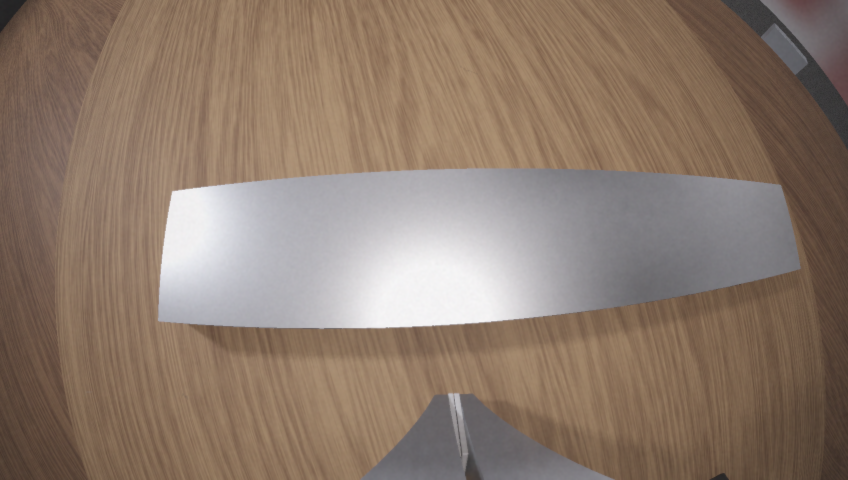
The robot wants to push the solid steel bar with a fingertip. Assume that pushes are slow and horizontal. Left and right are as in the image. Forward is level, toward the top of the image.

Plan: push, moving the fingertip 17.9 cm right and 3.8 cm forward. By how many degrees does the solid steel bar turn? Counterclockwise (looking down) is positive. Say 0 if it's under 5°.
0
